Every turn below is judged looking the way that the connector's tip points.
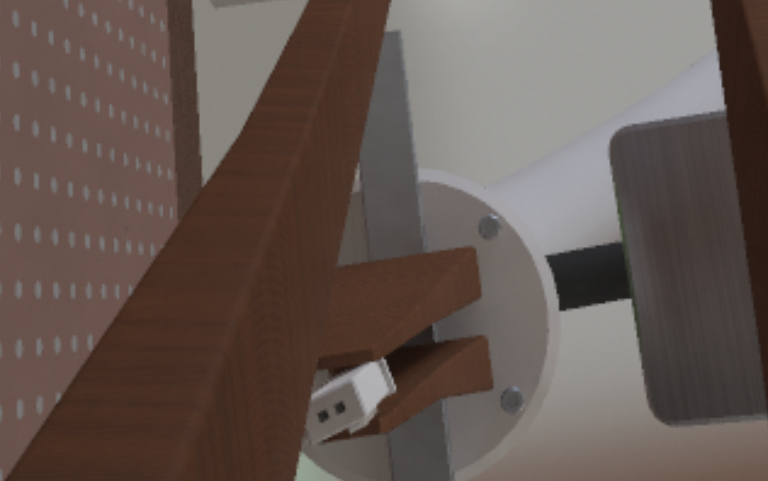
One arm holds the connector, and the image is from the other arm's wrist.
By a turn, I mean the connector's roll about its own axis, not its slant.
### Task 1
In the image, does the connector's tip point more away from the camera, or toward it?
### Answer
toward

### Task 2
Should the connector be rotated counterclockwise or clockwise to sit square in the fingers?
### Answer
counterclockwise
